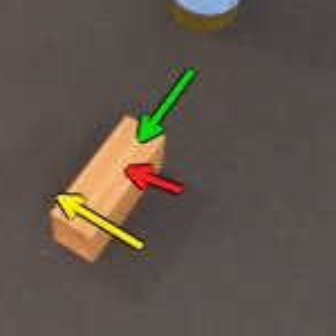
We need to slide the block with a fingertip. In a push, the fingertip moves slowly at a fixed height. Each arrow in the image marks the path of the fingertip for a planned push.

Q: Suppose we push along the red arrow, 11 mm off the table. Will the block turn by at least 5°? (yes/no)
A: yes
